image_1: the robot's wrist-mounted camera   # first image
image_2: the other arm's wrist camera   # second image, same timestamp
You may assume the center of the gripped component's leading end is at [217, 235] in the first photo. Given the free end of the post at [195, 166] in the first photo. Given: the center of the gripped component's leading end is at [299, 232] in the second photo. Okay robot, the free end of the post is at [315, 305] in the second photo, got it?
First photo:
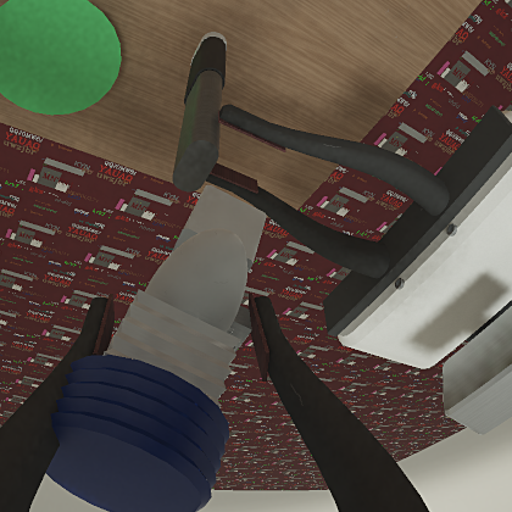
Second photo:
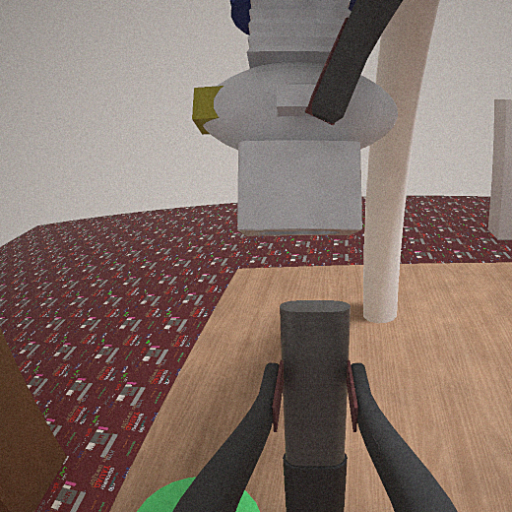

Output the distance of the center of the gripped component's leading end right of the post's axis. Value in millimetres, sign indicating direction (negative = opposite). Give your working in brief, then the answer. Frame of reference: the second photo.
Leading end at [299, 232], post at [315, 305]
Gap along the axis ≈ 23.8 mm
Pushed straight on, it lands at [300, 318]
Its miss has a component of 15.0 px left
Scale that way ≈ 3.47 px/mm
Offset = 15.0 / 3.47 = 4.3 mm
So: -4.3
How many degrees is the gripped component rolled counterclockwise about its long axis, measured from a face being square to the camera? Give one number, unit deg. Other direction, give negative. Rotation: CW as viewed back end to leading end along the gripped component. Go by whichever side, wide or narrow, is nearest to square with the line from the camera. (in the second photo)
2
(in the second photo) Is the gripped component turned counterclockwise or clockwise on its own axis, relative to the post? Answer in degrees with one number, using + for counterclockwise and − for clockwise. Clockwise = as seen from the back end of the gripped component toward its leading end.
4
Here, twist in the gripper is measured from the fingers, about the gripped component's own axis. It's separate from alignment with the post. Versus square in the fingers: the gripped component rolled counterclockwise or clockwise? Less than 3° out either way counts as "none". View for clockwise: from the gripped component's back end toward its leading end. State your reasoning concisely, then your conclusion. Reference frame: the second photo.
Across its leading end, its midline runs from [241, 233] to [356, 232]
Square in the fingers, that would run from [243, 231] to [349, 234]
So it's rolled about 21° clockwise
So: Clockwise
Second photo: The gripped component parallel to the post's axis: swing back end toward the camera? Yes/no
Yes
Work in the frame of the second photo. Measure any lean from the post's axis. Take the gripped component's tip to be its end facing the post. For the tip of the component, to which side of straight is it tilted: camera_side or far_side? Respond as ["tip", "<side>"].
["tip", "camera_side"]
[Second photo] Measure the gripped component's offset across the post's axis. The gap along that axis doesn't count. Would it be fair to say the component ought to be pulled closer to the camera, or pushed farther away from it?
pushed
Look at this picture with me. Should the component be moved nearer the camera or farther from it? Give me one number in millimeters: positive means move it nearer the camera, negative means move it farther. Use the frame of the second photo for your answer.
-10.9 mm
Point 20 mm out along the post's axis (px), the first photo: [190, 204]
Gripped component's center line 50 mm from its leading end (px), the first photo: [164, 361]
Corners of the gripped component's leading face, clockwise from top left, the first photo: [206, 182], [268, 213], [226, 281], [171, 254]
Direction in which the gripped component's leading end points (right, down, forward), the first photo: [0.27, -0.52, 0.81]
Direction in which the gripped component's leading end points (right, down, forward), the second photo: [0.01, 1.00, 0.08]
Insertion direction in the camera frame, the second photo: [0.00, 0.96, 0.30]
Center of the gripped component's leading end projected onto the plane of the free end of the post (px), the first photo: [219, 188]
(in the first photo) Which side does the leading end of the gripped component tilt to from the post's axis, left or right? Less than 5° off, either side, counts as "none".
Right
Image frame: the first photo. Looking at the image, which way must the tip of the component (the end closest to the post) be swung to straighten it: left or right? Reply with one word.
left
